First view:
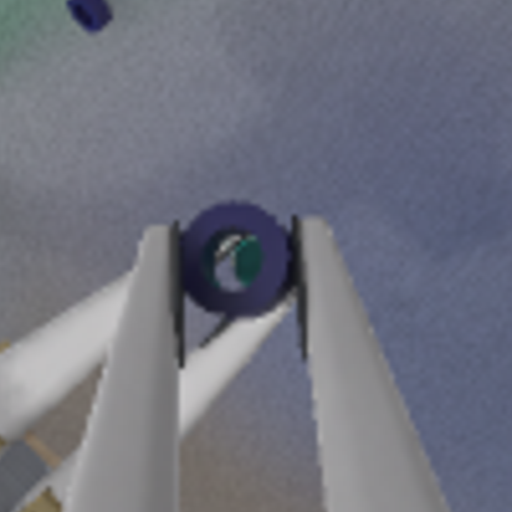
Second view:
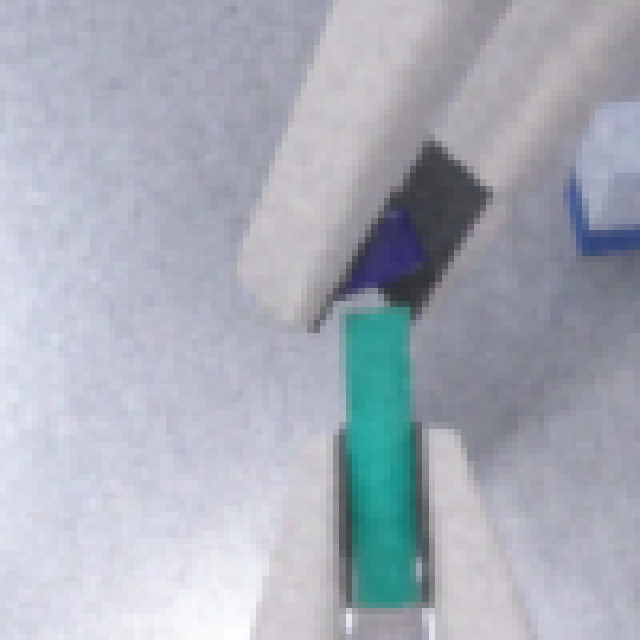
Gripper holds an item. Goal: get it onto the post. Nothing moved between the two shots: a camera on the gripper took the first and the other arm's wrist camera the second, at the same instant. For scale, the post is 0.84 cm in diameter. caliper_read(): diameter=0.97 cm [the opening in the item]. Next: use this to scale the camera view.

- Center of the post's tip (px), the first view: (259, 265)
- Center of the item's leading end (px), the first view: (244, 264)
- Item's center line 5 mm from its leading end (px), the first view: (234, 260)
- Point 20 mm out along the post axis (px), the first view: (262, 270)
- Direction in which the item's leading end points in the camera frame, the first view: [0.19, 0.15, 0.97]
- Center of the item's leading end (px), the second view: (359, 285)
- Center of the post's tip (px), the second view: (374, 309)
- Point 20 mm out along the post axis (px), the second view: (368, 146)
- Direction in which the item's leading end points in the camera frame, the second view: [0.35, 0.90, 0.25]
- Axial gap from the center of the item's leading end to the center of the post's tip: 3.0 mm
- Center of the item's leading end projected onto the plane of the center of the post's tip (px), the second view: (360, 310)
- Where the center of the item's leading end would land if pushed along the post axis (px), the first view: (244, 264)
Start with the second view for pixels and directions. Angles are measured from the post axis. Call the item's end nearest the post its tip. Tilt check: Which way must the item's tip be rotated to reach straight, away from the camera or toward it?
The tip must be rotated 6° toward the camera.
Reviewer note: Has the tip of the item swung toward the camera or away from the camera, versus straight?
The tip has swung 6° away from the camera.
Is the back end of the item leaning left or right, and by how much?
Left, 19°
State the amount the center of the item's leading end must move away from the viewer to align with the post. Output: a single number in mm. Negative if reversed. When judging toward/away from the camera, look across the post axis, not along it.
1.6
